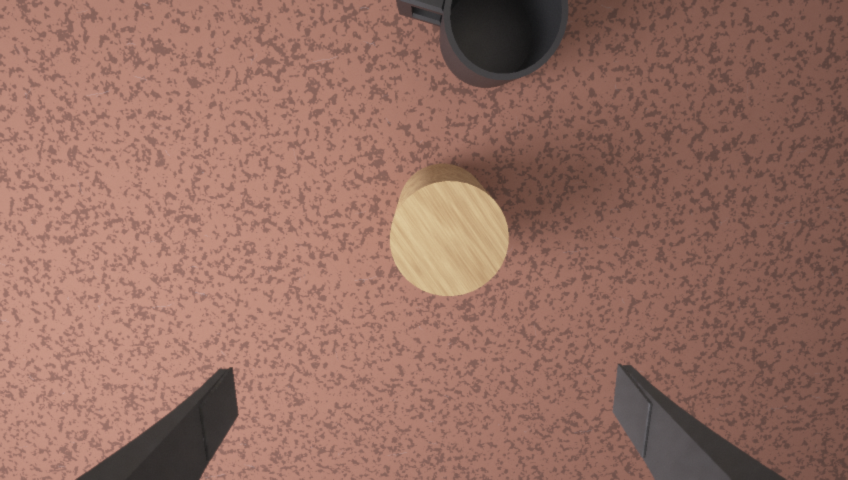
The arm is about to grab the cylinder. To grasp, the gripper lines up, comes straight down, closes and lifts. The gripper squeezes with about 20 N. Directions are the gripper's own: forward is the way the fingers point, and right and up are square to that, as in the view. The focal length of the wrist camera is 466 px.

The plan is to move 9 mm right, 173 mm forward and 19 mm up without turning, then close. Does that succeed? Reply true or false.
true
